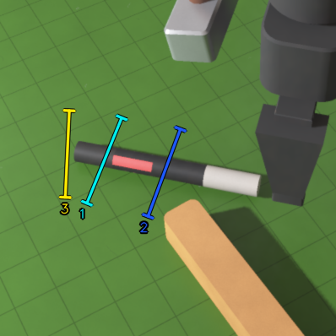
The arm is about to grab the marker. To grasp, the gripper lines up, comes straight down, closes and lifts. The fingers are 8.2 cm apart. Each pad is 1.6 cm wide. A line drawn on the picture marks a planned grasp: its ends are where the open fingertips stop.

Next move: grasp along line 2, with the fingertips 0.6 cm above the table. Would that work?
Yes.
